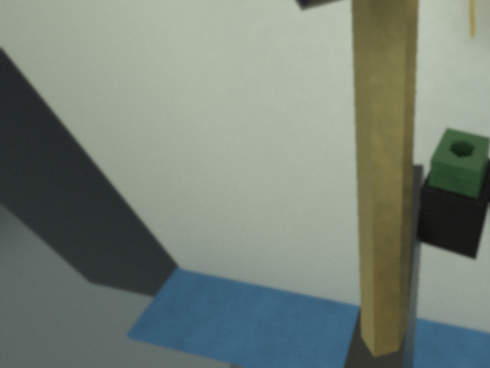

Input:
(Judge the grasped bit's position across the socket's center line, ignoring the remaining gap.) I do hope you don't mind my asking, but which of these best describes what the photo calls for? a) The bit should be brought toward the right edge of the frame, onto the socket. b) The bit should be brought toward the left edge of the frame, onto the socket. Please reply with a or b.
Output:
a
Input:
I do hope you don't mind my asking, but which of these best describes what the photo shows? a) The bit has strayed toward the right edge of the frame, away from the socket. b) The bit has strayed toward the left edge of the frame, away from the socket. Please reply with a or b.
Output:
b
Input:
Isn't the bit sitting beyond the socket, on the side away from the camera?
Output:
No
